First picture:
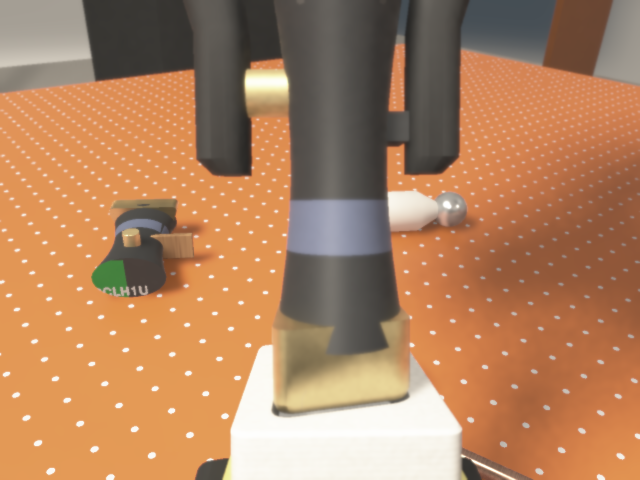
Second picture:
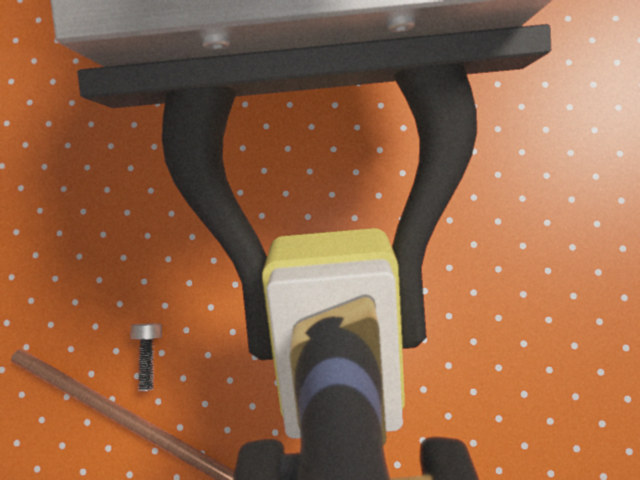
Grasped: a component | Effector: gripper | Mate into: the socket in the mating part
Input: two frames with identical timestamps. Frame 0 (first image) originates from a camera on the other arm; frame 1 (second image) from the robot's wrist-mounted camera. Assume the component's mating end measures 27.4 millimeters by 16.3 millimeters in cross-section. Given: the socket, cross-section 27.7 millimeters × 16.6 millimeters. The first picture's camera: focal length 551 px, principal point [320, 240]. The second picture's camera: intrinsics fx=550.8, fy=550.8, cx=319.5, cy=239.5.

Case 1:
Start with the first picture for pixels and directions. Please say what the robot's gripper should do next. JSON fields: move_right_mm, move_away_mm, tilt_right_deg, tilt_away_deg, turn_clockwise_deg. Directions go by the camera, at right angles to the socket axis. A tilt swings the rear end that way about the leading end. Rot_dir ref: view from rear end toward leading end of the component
{"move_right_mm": -0.1, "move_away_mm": 0.0, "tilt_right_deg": 0, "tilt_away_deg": 0, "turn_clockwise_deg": 0}
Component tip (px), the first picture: [339, 376]
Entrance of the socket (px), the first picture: [338, 377]
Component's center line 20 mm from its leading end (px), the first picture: [338, 227]
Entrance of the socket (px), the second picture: [337, 360]
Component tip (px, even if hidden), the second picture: [336, 361]
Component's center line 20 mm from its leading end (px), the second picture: [340, 424]
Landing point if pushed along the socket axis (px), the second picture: [336, 360]
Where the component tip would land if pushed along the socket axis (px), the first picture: [339, 377]
